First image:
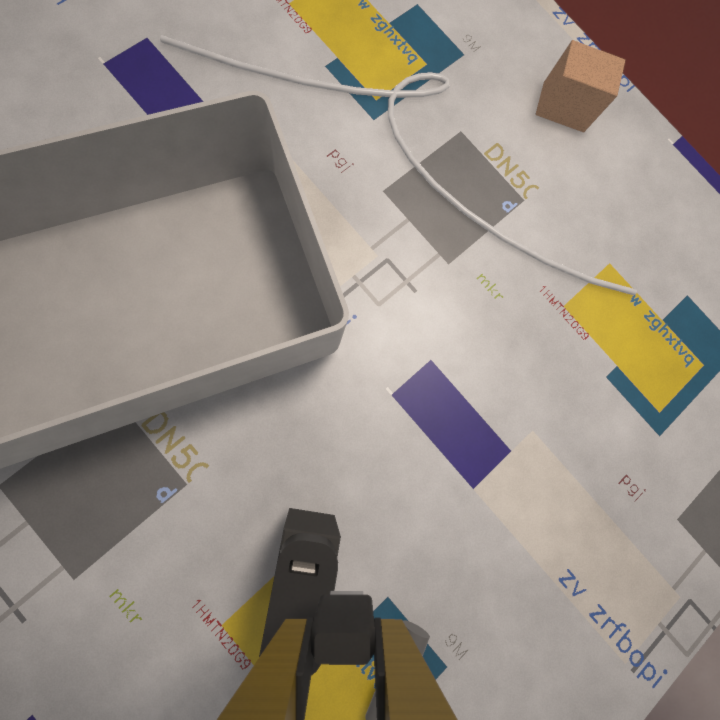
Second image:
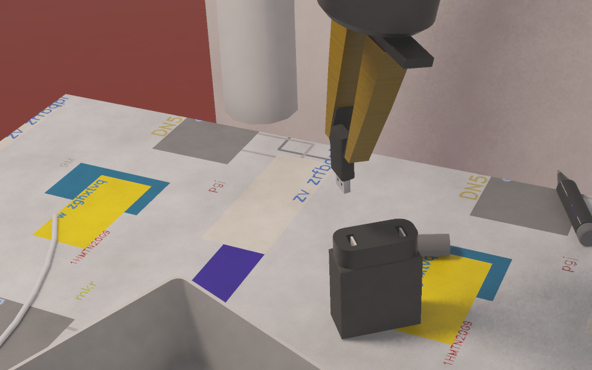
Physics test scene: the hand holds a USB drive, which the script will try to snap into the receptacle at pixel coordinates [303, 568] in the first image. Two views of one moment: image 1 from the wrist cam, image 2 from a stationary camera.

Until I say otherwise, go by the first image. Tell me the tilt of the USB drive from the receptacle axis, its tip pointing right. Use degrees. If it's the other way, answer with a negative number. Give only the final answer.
6

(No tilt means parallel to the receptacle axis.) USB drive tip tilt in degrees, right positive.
6

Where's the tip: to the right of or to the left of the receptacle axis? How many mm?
15.6 mm right

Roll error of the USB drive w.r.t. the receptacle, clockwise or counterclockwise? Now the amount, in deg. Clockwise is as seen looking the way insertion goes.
9° counterclockwise

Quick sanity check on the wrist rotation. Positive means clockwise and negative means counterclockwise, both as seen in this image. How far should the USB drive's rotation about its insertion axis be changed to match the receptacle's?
9°

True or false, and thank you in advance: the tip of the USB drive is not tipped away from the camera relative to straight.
False

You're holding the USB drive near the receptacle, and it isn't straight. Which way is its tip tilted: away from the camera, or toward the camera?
away

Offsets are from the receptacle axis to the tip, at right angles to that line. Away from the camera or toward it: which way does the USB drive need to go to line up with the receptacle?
toward

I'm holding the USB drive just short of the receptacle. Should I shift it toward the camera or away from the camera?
I should shift it toward the camera.
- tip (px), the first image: [346, 597]
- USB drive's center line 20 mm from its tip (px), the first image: [345, 617]
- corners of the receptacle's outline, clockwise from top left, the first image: [290, 559], [319, 564], [317, 576], [287, 572]
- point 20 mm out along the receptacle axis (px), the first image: [303, 584]
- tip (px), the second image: [343, 187]
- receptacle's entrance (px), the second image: [352, 239]
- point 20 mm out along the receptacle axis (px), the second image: [351, 213]
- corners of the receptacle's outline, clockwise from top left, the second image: [345, 235], [353, 233], [359, 244], [351, 246]
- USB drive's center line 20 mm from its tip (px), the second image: [342, 162]
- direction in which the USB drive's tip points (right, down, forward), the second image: [0.05, 0.77, 0.63]
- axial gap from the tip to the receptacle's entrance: 29.2 mm
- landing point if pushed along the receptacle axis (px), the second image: [343, 226]
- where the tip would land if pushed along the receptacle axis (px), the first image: [341, 571]

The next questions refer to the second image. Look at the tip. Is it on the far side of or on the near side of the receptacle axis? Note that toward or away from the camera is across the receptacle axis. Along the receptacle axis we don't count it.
far side

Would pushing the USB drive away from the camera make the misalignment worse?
Yes

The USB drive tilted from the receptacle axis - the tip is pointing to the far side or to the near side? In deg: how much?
7° to the far side

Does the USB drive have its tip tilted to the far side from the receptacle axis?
yes
